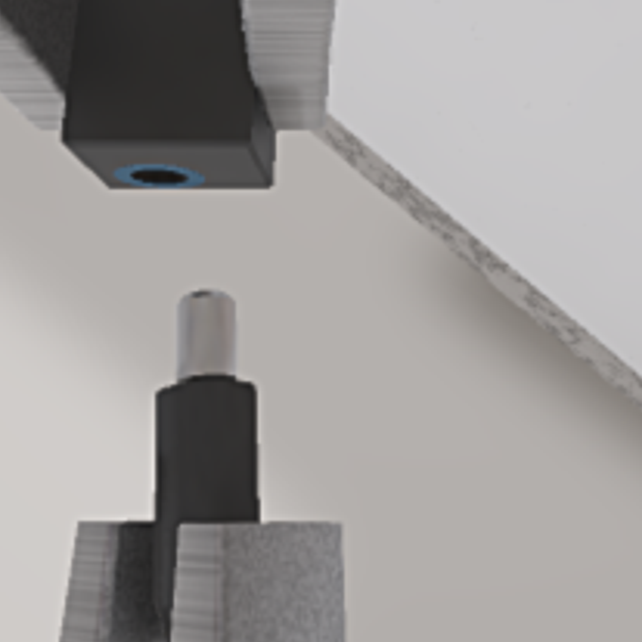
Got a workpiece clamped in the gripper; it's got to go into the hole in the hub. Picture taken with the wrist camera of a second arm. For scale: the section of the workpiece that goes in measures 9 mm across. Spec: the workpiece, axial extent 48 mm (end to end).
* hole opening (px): (159, 176)
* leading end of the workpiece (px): (205, 295)
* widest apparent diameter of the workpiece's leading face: 42 px
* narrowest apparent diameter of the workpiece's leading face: 11 px
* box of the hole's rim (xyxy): [130, 168, 188, 184]
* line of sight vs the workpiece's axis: 75°
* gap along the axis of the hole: 20 mm
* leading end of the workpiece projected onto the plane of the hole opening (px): (215, 167)
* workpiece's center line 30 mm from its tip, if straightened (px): (189, 508)
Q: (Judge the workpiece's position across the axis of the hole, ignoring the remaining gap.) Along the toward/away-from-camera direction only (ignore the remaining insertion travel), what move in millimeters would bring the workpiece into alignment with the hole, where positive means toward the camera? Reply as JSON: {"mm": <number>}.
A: {"mm": -7}
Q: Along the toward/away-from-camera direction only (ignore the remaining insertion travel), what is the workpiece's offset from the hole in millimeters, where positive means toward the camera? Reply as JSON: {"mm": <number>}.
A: {"mm": 7}
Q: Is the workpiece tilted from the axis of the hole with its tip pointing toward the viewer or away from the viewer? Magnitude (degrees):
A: away, 6°
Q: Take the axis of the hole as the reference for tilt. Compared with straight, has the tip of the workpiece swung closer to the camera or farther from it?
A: farther
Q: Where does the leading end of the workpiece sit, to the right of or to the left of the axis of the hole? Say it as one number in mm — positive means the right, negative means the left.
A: 9
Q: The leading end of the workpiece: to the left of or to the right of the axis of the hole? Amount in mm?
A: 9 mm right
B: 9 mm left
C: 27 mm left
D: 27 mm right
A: A
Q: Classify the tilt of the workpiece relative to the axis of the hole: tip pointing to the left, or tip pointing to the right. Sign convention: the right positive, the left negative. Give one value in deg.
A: -5
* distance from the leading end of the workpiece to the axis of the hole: 11 mm
